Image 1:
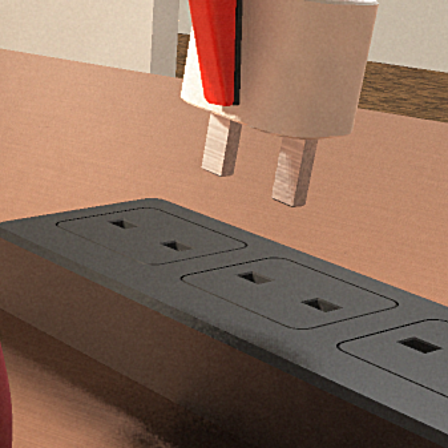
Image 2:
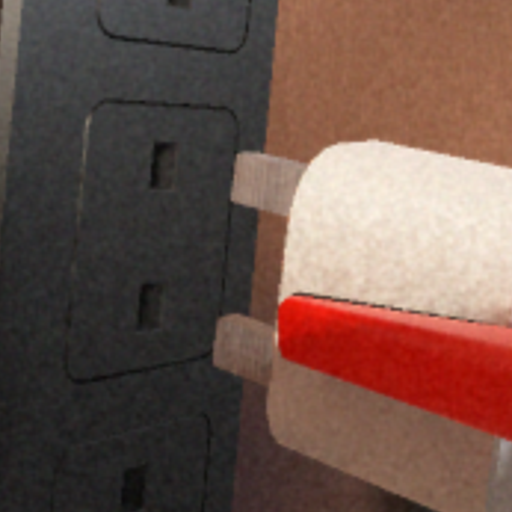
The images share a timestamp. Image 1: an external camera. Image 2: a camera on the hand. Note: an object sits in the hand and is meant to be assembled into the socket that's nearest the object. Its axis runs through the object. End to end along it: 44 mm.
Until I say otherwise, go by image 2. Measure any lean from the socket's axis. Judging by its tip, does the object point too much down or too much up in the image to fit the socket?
up

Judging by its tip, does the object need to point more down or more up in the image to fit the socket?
down

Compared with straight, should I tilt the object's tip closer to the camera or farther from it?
Farther from the camera.

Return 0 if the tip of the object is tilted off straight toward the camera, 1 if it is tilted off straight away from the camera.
0

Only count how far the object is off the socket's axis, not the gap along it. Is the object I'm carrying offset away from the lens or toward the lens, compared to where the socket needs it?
It's offset toward the lens.

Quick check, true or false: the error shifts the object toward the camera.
True

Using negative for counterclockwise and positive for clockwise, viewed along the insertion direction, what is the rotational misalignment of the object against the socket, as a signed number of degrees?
-3.4°
